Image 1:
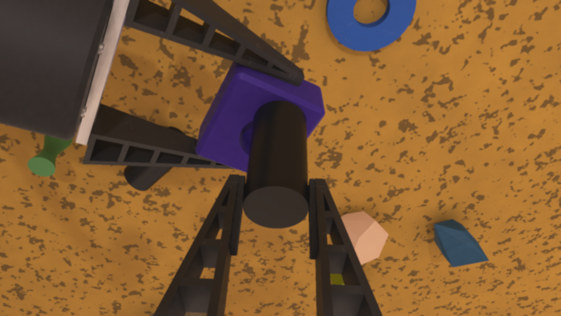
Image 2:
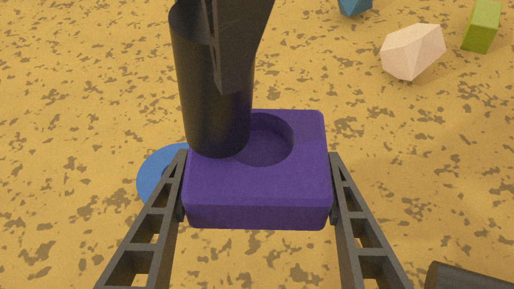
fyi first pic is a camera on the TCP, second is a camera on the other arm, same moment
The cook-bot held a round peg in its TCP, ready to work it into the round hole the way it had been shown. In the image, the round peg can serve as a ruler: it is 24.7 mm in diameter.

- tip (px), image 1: (279, 122)
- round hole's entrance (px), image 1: (267, 140)
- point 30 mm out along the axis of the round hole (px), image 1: (267, 183)
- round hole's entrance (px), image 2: (259, 138)
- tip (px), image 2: (217, 132)
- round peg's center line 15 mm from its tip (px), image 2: (216, 105)
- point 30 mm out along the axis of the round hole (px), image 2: (261, 81)
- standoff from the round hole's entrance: 5.1 mm
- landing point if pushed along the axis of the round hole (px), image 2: (218, 140)
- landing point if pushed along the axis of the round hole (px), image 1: (279, 115)
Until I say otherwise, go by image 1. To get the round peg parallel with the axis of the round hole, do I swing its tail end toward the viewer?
yes
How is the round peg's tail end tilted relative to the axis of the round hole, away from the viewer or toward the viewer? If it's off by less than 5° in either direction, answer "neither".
neither
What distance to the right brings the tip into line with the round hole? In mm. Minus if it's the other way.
-6.1
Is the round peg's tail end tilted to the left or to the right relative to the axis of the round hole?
left
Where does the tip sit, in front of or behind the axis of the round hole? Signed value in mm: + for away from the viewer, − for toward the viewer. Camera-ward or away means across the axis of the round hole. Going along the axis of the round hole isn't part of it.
-14.9
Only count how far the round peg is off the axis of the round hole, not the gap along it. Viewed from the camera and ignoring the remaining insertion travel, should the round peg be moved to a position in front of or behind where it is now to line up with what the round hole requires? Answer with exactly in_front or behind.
behind
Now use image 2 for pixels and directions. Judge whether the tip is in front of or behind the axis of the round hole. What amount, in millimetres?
0.4 mm in front
